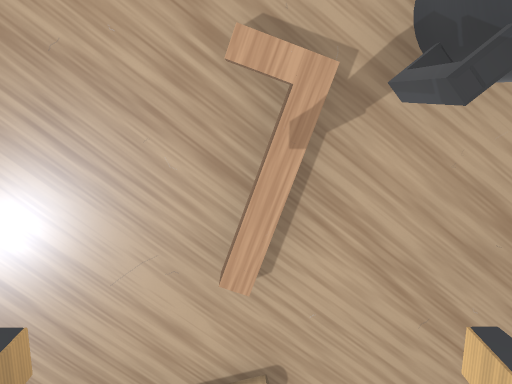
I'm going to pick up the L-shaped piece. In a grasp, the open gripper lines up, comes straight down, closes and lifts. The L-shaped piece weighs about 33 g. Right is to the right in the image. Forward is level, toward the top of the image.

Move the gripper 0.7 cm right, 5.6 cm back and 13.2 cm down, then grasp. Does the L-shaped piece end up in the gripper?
No.

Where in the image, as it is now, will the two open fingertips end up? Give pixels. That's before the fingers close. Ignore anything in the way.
(166, 308) and (355, 307)

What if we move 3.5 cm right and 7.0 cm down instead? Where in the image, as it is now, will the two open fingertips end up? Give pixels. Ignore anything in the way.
(204, 251) and (469, 251)

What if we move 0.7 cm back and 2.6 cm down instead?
(74, 323) and (421, 322)

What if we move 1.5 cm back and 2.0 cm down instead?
(68, 359) and (426, 358)

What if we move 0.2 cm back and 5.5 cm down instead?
(103, 272) and (393, 272)
